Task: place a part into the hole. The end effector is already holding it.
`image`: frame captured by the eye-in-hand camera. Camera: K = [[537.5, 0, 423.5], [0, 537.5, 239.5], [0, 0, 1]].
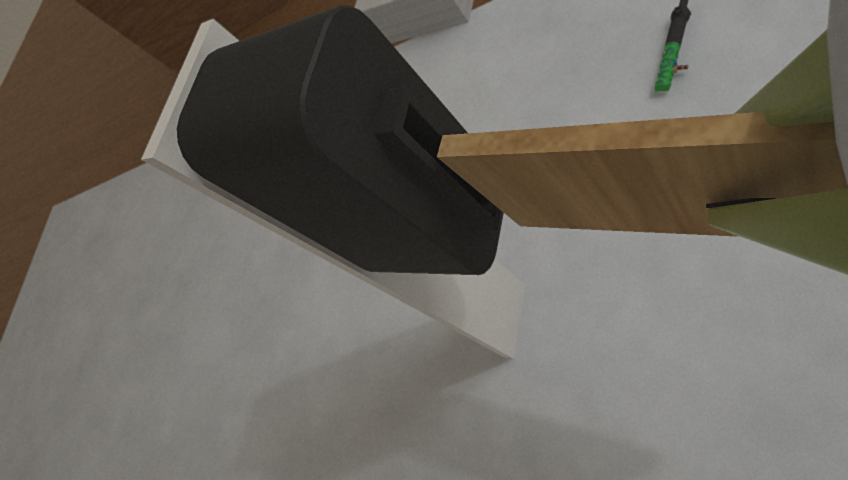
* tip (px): (485, 186)
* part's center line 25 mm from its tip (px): (566, 186)
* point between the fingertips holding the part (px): (716, 181)
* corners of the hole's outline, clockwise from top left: (409, 103), (498, 197), (494, 217), (403, 127)
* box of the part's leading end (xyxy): [436, 135, 523, 226]
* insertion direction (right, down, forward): [-0.82, 0.01, 0.57]
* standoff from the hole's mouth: 2.9 mm
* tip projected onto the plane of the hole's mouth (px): (476, 186)
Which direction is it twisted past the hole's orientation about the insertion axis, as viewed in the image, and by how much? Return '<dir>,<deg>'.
counterclockwise,3.8
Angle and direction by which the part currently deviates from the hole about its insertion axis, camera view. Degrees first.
3.8° counterclockwise
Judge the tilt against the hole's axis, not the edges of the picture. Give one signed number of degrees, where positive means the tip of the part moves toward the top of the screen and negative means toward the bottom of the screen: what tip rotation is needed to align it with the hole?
-3.5
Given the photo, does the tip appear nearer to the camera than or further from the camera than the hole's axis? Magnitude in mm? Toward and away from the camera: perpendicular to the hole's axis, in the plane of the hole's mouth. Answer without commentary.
10.1 mm further
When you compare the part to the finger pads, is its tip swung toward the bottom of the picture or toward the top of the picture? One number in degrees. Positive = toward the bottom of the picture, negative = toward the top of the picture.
-3.3
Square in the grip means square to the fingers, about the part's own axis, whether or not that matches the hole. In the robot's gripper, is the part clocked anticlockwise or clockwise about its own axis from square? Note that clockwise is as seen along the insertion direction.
clockwise
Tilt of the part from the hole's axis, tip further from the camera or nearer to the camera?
further
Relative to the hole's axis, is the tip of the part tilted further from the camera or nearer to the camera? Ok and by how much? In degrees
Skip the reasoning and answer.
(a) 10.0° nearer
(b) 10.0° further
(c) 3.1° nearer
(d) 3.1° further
d
